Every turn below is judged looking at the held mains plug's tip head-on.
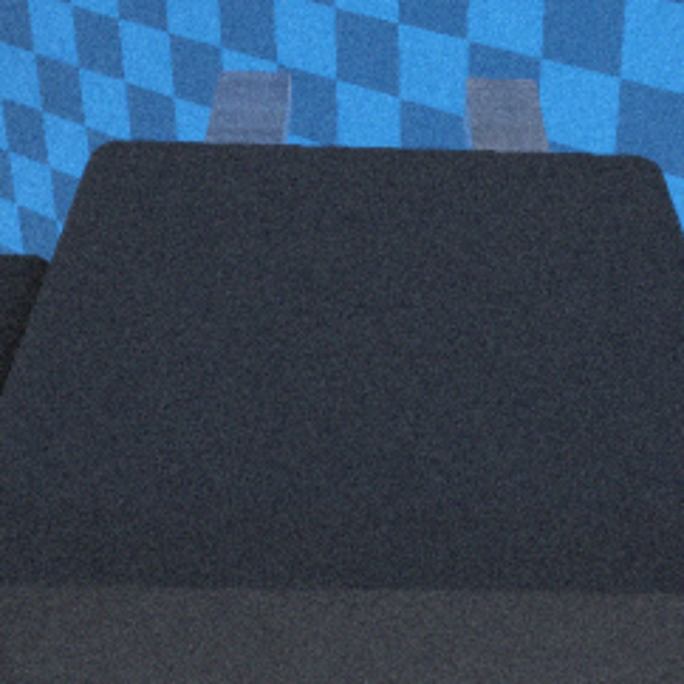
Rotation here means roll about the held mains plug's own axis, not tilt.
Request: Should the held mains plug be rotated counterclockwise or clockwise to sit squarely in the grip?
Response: Clockwise
